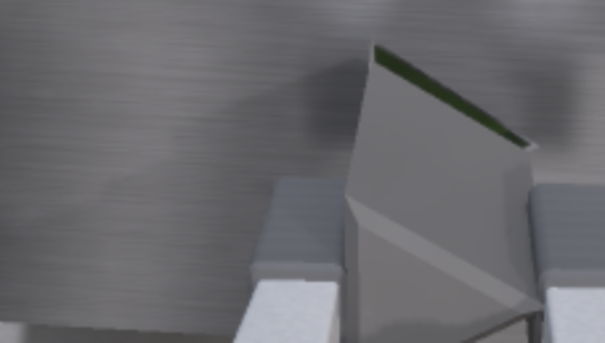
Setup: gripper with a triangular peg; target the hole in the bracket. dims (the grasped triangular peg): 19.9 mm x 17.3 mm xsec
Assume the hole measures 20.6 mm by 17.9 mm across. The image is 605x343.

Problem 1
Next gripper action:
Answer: Twist the triangular peg 2° clockwise, as seen from its rear end. Then push it straight in.

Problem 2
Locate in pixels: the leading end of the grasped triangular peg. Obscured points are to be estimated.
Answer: [424, 146]

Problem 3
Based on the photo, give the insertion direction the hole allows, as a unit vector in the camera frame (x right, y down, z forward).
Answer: [0.03, -0.50, 0.87]

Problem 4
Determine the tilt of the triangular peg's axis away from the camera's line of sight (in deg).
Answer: 21°

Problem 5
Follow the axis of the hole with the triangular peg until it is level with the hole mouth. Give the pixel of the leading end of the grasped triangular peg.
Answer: [424, 140]

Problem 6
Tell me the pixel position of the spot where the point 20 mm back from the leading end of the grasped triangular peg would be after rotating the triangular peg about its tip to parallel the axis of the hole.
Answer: [419, 223]
